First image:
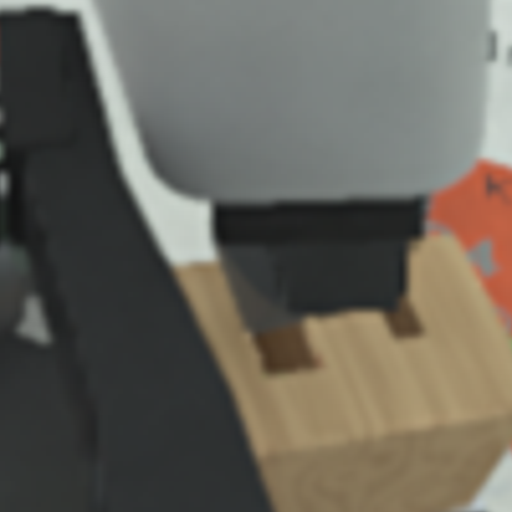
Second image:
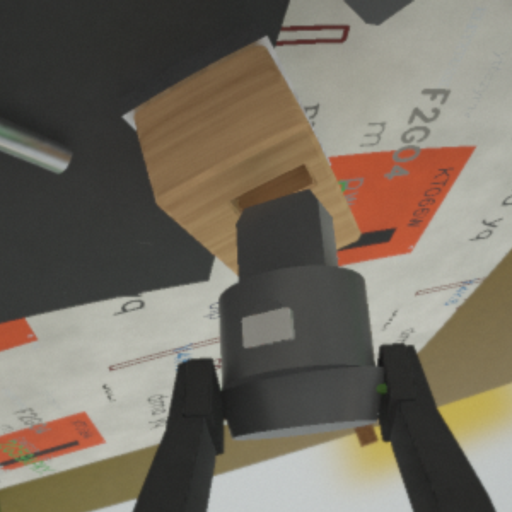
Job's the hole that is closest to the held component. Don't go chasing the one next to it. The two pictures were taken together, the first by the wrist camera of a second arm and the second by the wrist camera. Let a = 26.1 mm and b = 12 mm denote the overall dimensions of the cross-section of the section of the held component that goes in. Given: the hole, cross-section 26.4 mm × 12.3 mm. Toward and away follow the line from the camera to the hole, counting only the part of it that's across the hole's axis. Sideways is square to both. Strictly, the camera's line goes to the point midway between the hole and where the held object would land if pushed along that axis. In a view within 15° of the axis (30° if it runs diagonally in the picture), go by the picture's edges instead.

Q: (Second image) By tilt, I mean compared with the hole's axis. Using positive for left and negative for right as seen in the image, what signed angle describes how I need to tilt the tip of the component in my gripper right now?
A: 15°
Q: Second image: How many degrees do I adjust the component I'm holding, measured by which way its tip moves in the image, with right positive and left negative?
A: -15°
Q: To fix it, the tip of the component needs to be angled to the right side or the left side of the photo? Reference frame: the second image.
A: It needs to be angled to the left side.
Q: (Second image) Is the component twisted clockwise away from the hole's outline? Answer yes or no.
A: No
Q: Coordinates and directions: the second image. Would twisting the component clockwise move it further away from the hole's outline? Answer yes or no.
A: No
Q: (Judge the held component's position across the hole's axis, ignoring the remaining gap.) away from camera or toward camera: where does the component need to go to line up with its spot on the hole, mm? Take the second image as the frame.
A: away from camera, 8.5 mm
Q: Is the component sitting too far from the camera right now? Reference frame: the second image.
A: No
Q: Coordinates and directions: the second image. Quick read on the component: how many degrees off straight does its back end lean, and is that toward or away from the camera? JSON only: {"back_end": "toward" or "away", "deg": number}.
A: {"back_end": "away", "deg": 2}
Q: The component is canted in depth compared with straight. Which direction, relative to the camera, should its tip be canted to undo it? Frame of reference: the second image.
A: Away from the camera
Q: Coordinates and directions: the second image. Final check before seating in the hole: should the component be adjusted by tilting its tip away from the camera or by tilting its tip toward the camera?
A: It should be adjusted by tilting its tip 2° away from the camera.
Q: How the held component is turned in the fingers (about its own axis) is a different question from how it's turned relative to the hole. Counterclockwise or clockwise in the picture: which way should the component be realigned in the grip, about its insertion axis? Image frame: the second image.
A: clockwise
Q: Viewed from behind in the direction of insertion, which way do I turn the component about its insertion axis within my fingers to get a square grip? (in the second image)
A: Clockwise
